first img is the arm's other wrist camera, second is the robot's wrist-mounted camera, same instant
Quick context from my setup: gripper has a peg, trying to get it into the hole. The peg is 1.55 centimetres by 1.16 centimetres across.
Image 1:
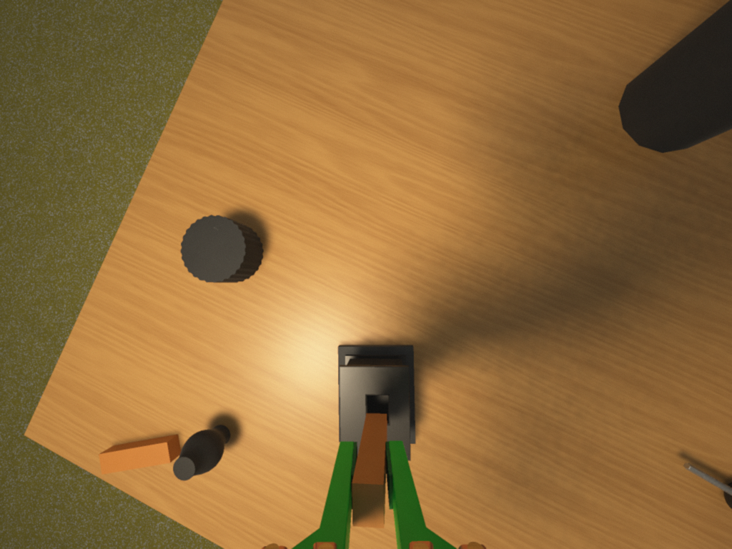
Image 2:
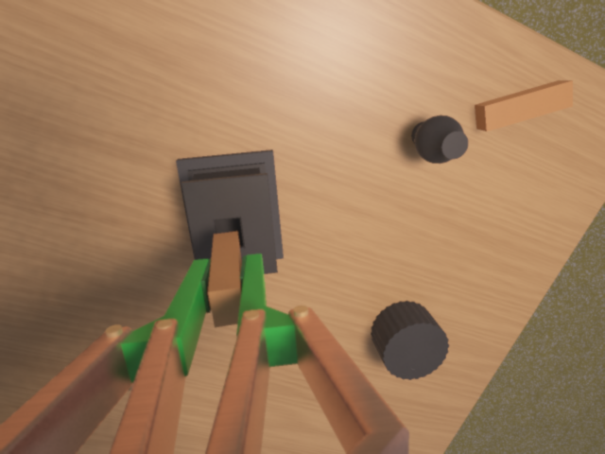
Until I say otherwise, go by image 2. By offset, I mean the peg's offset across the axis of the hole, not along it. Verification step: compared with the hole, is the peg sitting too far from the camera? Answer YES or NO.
NO

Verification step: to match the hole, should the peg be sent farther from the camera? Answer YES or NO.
YES

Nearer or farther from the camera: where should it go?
farther
